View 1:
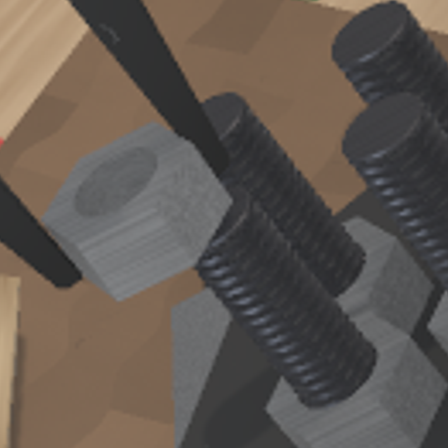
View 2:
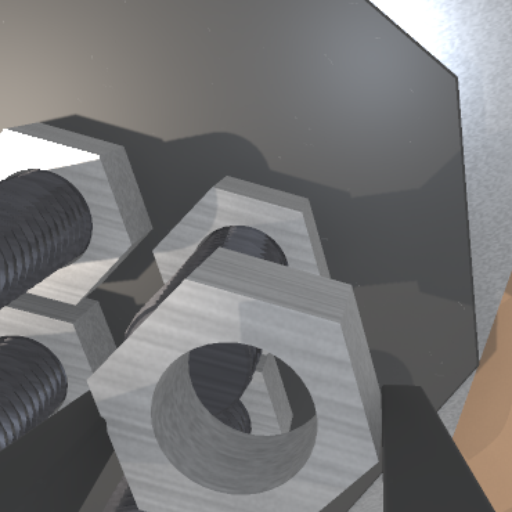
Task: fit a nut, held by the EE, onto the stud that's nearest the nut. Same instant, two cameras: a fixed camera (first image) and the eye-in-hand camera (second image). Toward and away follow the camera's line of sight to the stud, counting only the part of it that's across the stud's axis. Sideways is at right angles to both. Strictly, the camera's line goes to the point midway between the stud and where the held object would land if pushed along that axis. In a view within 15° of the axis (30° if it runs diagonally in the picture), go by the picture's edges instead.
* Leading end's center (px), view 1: [157, 239]
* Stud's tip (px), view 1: [210, 218]
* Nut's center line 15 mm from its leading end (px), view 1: [126, 197]
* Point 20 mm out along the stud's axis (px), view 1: [167, 164]
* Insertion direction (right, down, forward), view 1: [0.60, 0.63, 0.49]
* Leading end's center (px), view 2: [259, 370]
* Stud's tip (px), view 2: [185, 363]
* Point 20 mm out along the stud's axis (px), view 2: [156, 410]
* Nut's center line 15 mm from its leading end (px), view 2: [241, 406]
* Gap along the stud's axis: 4.8 mm
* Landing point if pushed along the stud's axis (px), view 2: [263, 360]
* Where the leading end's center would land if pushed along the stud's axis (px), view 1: [167, 251]
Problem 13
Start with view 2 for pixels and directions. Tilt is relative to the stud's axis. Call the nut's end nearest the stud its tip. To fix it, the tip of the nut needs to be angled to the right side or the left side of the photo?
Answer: It needs to be angled to the left side.
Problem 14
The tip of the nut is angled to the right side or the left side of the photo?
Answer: It is angled to the right side.
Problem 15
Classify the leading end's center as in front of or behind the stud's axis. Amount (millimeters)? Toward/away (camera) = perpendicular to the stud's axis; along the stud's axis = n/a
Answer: 6.9 mm in front
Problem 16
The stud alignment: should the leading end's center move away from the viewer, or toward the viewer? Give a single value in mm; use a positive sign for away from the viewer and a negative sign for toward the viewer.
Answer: 6.9
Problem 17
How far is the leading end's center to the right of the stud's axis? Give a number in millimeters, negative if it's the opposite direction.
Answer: 12.0
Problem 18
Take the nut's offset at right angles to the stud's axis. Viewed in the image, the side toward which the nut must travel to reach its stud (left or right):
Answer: Left
